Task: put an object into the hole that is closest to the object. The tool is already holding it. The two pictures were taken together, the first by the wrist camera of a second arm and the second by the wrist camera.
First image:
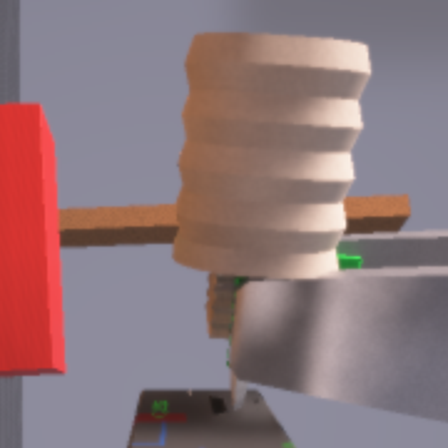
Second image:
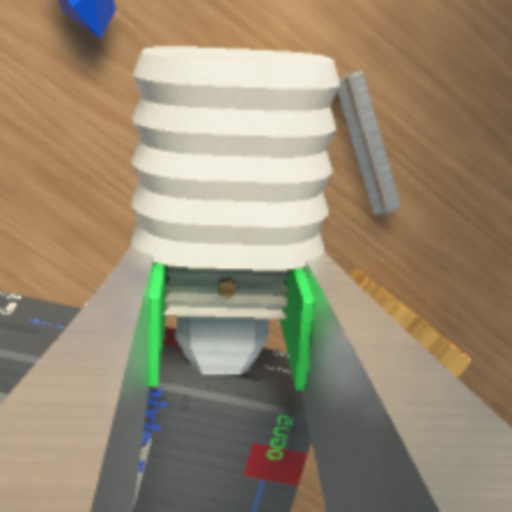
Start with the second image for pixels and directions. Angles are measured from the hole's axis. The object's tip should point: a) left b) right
a
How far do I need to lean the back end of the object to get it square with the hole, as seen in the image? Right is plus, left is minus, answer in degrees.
10.7°
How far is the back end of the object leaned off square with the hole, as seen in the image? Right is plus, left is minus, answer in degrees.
-10.7°
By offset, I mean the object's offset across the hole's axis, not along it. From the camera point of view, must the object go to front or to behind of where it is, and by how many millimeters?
To behind, 3.9 mm
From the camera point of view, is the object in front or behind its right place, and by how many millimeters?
In front, 3.9 mm
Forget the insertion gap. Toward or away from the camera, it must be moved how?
Away from the camera
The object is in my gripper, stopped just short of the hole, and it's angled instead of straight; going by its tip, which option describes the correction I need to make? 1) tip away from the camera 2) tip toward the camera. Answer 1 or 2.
2
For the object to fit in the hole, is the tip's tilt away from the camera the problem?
Yes
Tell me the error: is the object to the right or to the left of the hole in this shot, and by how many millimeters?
To the left, 1.3 millimeters
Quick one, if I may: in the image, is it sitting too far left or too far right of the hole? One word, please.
left
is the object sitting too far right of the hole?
no
